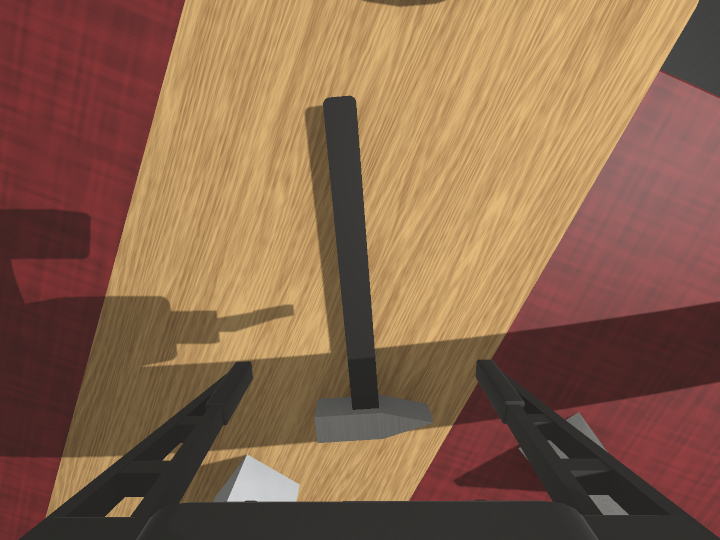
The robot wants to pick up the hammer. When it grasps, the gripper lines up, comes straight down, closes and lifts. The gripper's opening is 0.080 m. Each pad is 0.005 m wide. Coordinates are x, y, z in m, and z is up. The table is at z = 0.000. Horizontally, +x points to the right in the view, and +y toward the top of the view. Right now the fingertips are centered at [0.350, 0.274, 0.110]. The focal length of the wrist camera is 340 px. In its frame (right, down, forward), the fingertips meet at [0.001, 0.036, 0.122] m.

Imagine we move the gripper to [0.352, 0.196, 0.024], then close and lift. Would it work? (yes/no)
no

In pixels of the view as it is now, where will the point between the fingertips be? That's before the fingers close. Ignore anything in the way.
[366, 408]

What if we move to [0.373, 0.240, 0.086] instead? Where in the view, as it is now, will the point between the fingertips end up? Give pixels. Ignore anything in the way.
[414, 408]

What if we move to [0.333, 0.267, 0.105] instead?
[318, 377]

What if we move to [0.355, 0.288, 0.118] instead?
[378, 344]

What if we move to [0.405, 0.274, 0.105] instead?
[512, 362]
